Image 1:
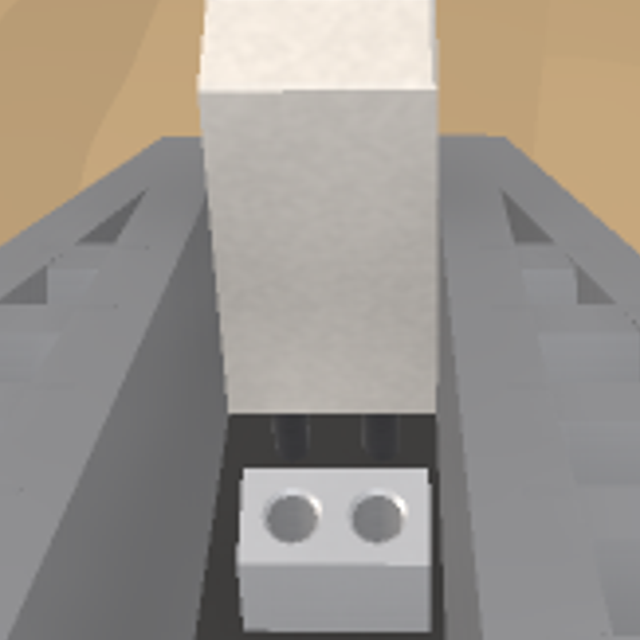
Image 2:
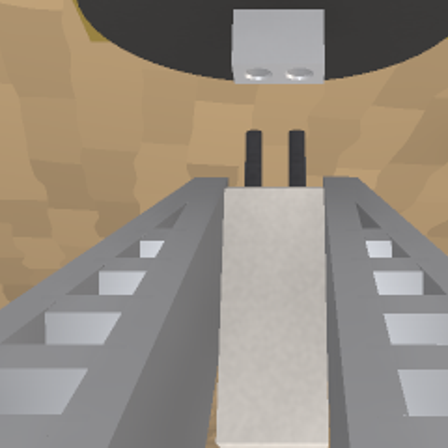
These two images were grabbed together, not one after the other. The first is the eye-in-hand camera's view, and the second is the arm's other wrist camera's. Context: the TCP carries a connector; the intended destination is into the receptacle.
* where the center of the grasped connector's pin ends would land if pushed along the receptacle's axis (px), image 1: (340, 520)
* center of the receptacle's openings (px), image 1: (334, 515)
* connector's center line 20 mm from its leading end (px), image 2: (274, 309)

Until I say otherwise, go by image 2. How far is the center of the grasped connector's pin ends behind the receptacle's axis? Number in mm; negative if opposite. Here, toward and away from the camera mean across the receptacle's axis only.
0
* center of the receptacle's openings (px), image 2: (278, 74)
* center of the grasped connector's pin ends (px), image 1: (337, 445)
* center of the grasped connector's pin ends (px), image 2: (275, 132)
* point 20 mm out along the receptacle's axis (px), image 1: (325, 308)
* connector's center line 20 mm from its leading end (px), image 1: (327, 219)
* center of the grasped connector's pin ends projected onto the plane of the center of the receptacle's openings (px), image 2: (276, 73)

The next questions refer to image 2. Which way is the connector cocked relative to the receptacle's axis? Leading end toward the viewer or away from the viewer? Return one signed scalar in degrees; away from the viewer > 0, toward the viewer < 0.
-0.3
